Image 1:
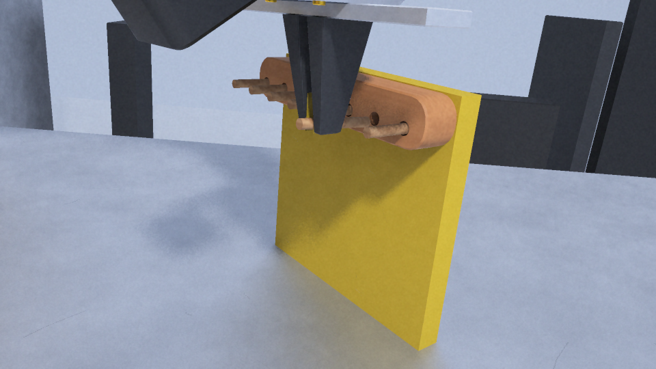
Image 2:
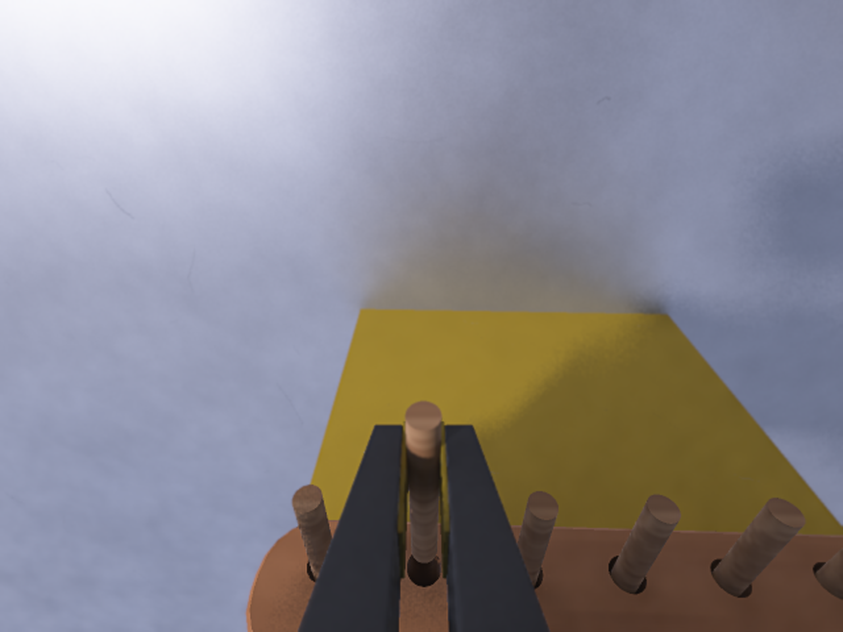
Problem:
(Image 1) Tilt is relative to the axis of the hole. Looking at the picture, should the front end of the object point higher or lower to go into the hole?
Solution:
higher
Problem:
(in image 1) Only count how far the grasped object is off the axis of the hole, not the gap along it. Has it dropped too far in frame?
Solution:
Yes
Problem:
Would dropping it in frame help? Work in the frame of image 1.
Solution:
No
